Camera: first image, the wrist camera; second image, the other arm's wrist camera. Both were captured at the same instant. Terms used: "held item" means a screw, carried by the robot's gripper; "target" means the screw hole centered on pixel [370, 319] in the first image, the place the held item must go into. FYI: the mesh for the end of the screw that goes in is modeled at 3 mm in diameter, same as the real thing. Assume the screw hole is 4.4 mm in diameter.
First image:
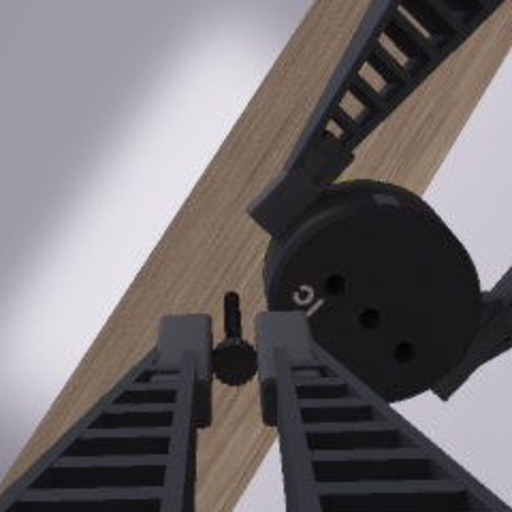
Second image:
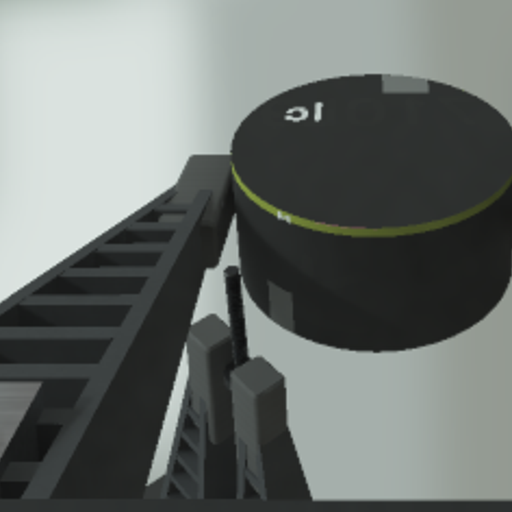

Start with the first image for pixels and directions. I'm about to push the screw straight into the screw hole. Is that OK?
No. Shift the screw 24.6 mm to the right and 16.4 mm away from the viewer. Then push it straight in.

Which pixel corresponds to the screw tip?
[231, 298]

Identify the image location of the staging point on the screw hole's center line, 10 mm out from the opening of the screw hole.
[379, 341]

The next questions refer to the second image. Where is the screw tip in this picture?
[231, 270]

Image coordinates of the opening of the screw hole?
[381, 249]

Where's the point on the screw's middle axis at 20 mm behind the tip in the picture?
[240, 356]

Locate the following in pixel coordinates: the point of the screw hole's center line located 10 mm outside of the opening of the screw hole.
[381, 299]

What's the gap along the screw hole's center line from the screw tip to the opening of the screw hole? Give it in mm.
14.0 mm

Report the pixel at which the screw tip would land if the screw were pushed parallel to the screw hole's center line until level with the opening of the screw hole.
[225, 204]

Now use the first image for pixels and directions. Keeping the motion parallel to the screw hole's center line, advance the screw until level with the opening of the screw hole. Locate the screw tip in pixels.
[230, 271]

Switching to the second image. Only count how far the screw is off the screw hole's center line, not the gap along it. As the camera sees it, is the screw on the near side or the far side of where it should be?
the far side

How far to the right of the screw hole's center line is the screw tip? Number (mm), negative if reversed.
-25.5

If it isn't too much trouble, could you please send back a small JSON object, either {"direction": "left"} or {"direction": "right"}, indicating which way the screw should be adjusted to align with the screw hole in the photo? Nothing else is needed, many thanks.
{"direction": "right"}
